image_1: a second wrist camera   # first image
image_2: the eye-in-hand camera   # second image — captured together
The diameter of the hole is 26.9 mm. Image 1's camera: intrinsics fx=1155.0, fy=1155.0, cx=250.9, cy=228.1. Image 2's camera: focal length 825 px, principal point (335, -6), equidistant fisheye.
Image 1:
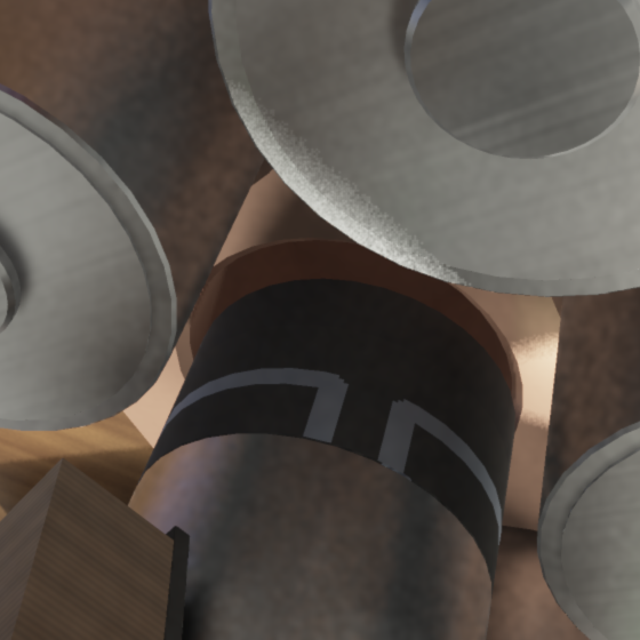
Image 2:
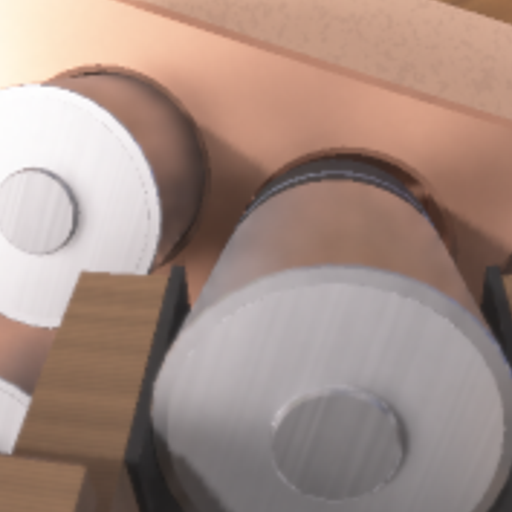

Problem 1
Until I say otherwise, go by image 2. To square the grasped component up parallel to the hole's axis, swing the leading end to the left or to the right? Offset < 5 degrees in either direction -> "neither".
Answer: neither
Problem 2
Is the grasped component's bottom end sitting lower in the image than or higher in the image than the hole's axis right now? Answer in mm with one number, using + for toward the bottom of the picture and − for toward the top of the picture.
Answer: 0
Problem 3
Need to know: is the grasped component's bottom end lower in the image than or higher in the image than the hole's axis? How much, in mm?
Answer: 0 mm
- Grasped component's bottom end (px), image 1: (352, 399)
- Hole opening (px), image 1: (342, 377)
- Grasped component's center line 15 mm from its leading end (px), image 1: (308, 550)
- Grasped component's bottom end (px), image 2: (335, 259)
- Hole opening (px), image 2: (346, 256)
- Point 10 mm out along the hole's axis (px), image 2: (347, 278)
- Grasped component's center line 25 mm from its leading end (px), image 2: (335, 324)
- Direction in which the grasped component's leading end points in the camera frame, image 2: [0.00, 0.06, 1.00]
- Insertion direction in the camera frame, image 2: [0.00, 0.06, 1.00]
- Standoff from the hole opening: 1 mm
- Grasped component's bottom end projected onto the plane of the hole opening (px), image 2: (335, 256)
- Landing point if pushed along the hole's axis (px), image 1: (355, 388)
